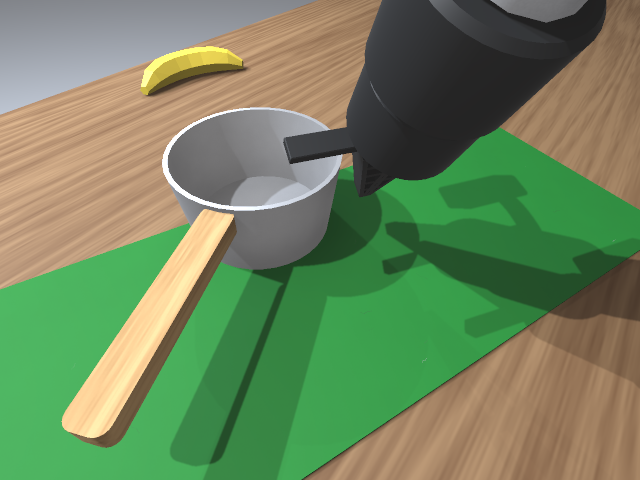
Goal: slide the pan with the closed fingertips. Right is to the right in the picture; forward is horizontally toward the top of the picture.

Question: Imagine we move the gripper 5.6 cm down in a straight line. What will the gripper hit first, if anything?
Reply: The table
